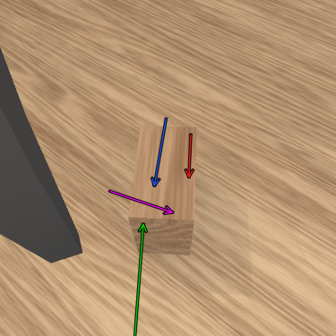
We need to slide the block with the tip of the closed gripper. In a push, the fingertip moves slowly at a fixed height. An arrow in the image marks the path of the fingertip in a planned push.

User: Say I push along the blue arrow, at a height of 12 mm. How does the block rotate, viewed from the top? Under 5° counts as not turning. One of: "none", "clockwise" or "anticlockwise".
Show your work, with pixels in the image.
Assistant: The push goes from (166, 118) to (154, 185).
In the image, it goes mostly down.
The center of mass is at (166, 192). Projected to the push's height, it's at (166, 203).
The push's line passes left of the center of mass.
Pushing down, left of the center of mass, turns it counterclockwise.
Answer: anticlockwise
